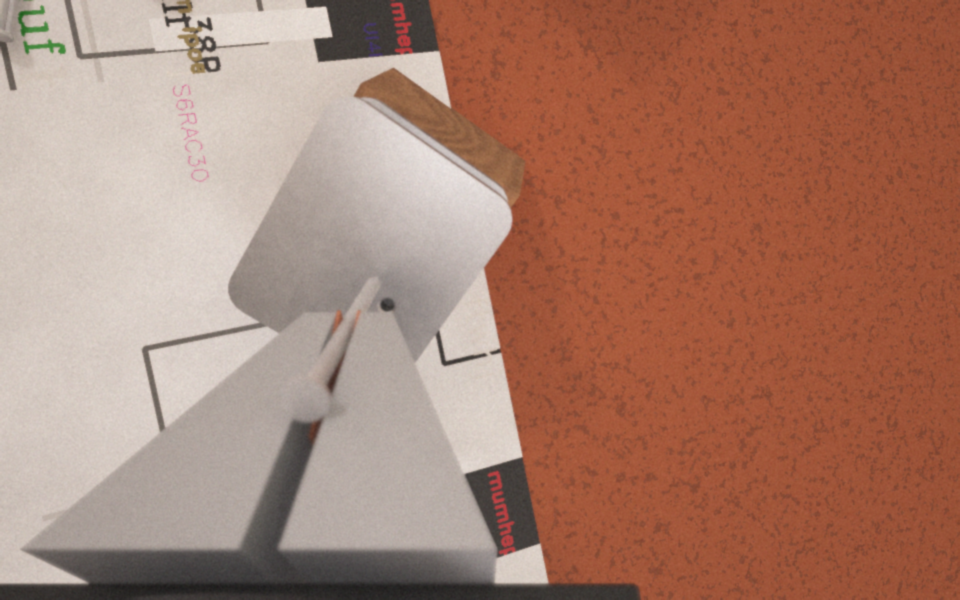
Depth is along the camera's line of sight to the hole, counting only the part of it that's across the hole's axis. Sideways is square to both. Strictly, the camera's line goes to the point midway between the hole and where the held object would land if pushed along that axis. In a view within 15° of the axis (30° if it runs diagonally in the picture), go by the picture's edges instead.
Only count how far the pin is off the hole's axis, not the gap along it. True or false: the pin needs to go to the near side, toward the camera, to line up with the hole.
False

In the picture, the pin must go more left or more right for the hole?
More right

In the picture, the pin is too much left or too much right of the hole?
Too much left

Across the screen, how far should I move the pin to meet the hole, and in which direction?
5.2 mm to the right
